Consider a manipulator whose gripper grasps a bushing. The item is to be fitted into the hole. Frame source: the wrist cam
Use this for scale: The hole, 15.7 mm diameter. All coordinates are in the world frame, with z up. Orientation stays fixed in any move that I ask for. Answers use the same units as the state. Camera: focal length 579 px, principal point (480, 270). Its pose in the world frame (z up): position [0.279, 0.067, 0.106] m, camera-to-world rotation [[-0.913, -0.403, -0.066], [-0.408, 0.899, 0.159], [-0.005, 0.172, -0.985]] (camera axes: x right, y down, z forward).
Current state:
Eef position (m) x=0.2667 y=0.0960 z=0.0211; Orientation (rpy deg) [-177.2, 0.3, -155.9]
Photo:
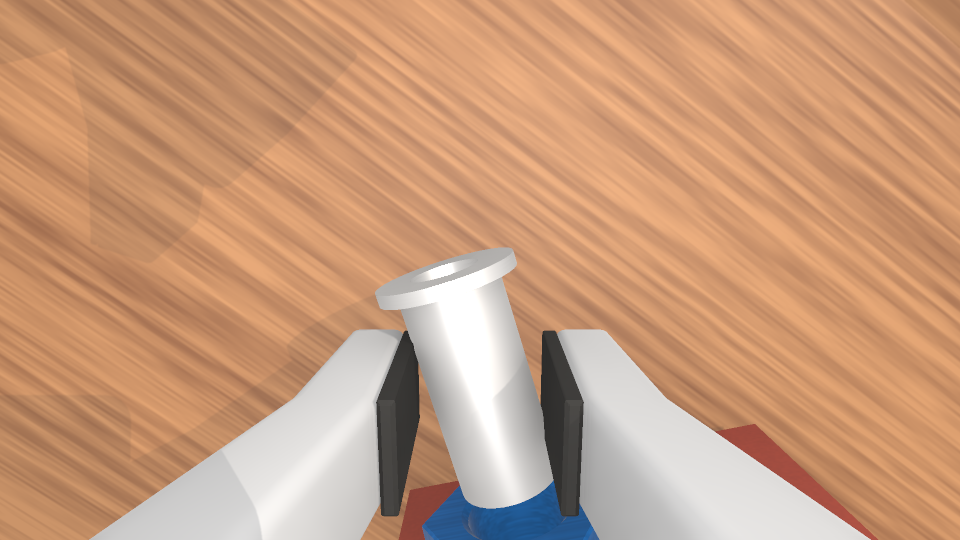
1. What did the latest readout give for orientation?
[-177.2, 0.3, -155.9]
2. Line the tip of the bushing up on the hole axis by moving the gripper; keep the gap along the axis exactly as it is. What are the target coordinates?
x=0.2667 y=0.0960 z=0.0211
